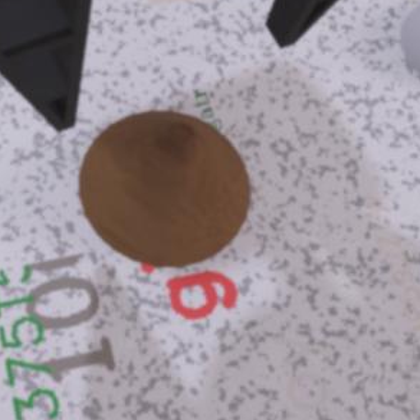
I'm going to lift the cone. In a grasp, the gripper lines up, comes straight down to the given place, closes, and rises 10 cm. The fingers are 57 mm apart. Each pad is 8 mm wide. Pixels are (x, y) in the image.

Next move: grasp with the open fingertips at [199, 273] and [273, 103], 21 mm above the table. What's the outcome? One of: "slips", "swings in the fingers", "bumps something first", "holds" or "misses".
misses
